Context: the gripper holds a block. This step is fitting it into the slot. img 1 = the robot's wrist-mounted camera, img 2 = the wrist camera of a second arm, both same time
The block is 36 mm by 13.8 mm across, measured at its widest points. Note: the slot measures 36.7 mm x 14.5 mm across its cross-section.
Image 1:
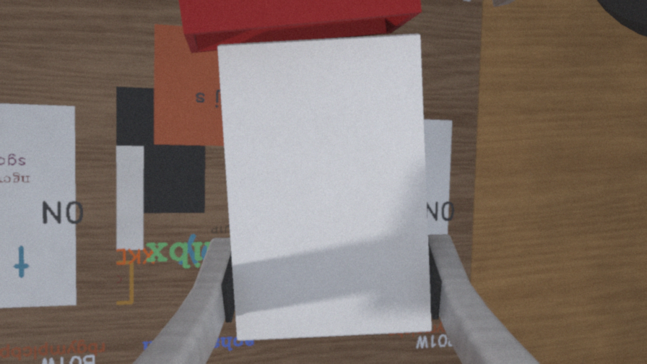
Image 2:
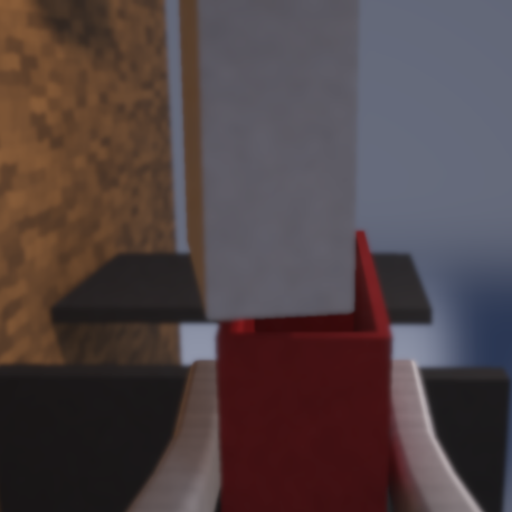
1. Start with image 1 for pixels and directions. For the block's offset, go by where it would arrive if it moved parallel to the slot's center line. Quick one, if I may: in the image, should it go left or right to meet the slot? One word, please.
left
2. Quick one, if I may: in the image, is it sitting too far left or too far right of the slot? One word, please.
right
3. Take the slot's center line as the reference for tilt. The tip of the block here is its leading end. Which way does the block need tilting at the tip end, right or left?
Left
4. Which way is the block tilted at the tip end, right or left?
Right
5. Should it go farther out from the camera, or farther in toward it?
Farther in toward the camera, 6 mm.
